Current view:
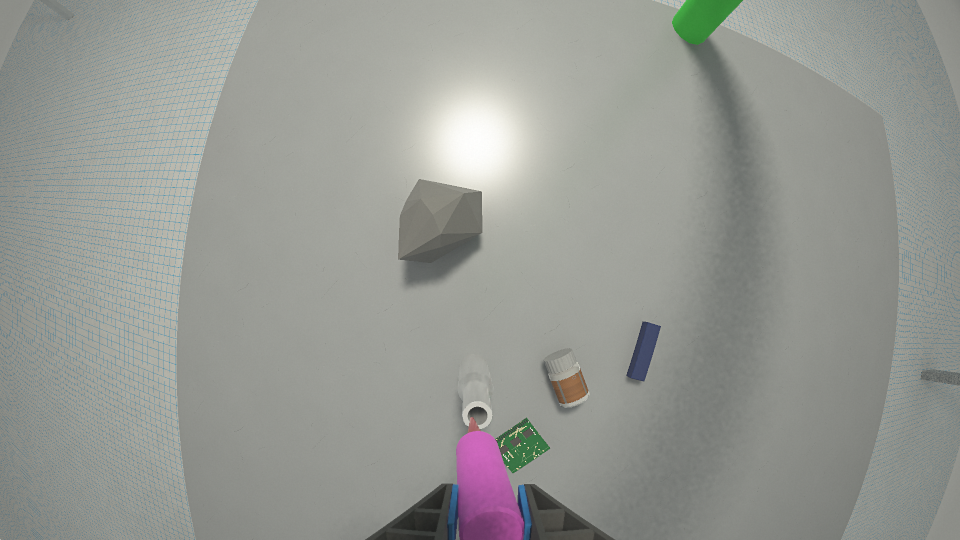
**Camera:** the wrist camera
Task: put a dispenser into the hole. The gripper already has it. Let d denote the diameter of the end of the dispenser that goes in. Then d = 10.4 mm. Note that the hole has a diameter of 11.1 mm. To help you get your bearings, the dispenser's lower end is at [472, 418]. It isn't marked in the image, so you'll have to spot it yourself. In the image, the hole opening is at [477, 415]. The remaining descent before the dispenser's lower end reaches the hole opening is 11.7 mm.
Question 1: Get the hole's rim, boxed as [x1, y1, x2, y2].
[467, 406, 487, 425]

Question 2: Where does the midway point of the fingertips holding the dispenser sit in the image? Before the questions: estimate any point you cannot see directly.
[488, 497]

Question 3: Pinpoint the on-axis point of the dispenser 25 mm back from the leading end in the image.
[474, 434]

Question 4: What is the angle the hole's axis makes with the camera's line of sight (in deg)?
19°

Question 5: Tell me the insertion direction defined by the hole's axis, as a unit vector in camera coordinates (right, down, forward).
[-0.03, 0.05, 1.00]

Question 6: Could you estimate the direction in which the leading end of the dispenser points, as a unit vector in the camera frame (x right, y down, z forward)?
[-0.07, 0.09, 0.99]

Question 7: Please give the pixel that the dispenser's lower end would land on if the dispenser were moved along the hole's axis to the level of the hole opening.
[471, 412]

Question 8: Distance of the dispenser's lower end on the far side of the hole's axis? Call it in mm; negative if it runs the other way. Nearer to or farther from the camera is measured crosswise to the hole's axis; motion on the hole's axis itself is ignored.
-2

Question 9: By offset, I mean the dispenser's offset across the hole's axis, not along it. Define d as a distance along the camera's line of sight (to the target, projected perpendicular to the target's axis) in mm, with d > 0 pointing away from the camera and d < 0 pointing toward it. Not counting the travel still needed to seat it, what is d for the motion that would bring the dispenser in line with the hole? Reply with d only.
2
